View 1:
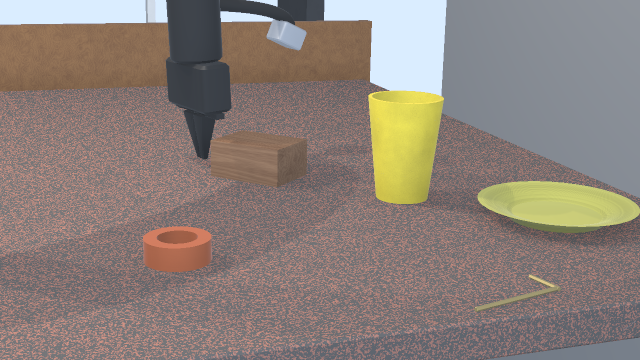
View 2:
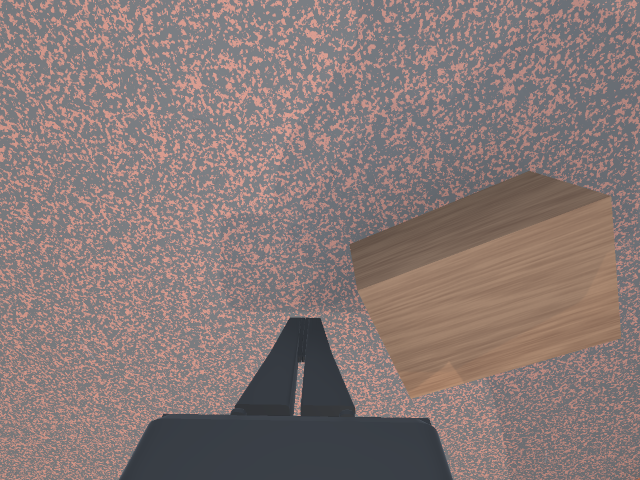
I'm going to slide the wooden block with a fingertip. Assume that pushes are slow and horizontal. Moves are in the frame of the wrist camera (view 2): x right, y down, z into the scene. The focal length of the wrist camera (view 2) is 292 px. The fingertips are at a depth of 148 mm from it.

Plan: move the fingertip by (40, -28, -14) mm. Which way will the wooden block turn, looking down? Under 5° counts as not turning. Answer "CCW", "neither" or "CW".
CW

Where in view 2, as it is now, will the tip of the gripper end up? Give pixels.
(390, 266)

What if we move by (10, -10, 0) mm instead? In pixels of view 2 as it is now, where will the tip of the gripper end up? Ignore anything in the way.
(324, 300)
